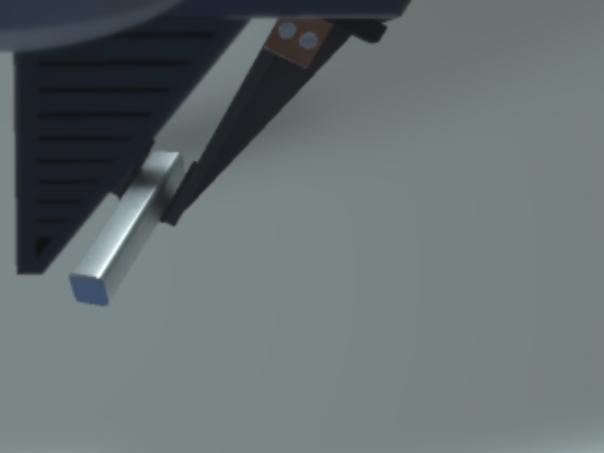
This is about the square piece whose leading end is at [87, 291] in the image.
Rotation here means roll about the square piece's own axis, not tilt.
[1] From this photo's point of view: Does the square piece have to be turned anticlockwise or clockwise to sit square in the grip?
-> Clockwise
